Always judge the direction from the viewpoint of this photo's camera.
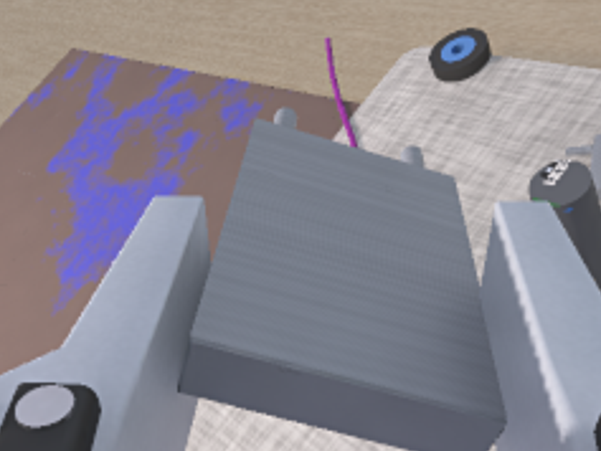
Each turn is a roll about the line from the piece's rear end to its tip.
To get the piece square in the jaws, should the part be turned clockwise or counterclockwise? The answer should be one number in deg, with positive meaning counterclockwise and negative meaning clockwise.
17
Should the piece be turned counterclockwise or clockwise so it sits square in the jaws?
Counterclockwise
